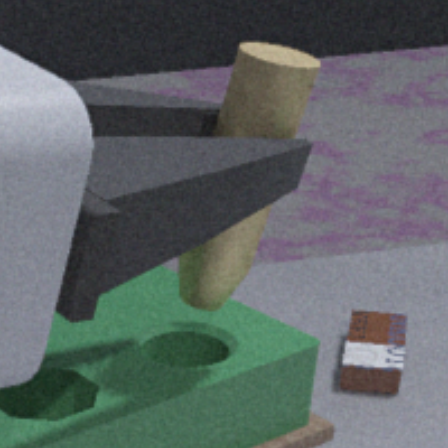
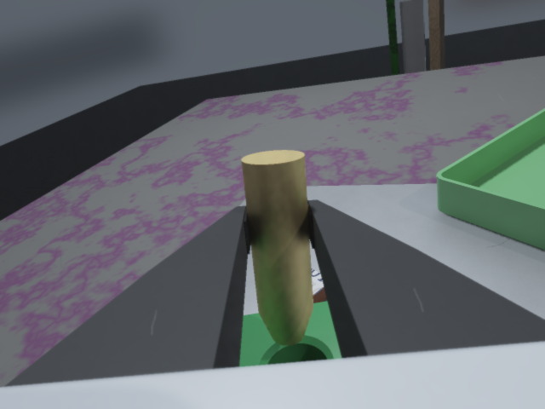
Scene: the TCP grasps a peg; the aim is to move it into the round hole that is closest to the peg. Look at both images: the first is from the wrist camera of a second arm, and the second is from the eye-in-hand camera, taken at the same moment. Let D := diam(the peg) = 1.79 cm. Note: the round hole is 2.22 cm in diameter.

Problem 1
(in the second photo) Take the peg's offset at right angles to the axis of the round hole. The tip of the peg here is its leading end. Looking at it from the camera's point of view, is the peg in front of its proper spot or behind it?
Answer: behind
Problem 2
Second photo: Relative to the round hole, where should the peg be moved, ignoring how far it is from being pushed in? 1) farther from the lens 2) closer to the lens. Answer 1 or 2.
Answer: 2
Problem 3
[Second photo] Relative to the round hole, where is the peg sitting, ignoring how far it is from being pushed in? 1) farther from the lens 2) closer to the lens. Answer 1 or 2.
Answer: 1
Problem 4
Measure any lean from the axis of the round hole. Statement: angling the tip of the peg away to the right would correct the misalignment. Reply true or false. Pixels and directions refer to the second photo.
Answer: true
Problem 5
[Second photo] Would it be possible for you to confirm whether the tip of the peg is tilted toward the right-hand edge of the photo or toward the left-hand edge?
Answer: It is tilted toward the left-hand edge.
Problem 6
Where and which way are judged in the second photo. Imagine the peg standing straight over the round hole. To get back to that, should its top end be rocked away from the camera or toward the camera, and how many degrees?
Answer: Toward the camera, 8 degrees.
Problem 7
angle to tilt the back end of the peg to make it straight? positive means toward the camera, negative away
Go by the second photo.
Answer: +8°
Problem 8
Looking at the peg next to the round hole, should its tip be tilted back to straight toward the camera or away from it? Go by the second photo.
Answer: Its tip should be tilted back away from the camera.
